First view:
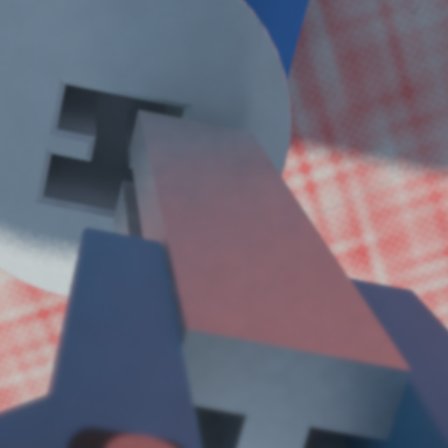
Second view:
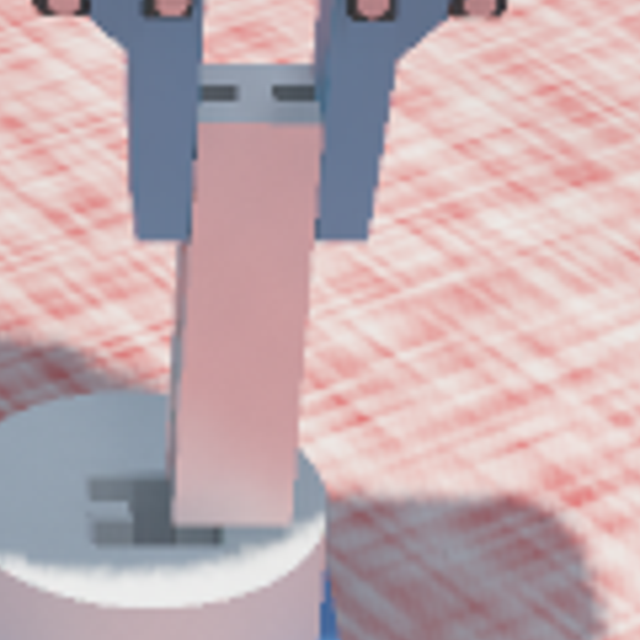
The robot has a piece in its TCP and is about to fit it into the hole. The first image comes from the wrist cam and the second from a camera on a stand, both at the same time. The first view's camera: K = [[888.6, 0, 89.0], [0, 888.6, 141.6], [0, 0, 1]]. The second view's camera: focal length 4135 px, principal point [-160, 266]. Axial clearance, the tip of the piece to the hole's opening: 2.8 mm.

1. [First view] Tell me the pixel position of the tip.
[182, 176]
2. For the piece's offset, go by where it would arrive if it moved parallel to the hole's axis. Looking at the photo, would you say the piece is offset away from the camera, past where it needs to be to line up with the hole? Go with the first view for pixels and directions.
Yes
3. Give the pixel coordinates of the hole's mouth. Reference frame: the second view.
[153, 506]
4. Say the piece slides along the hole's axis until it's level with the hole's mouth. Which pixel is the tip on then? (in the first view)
[180, 170]
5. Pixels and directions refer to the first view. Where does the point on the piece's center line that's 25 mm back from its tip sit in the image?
[201, 236]
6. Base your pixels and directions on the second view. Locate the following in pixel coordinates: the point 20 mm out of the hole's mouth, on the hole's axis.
[159, 397]
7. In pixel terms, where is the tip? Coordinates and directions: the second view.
[226, 492]
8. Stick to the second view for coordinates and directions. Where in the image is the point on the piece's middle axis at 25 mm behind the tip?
[236, 355]
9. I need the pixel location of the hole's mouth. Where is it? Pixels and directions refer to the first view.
[112, 154]
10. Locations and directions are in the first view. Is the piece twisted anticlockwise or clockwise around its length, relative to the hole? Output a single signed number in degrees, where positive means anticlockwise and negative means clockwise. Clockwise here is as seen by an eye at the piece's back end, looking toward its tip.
0
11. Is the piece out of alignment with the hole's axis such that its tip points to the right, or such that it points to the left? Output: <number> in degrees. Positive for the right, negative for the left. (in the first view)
-1
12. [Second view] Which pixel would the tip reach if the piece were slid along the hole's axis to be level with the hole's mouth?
[225, 507]
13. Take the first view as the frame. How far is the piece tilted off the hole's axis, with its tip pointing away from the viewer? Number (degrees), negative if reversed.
0
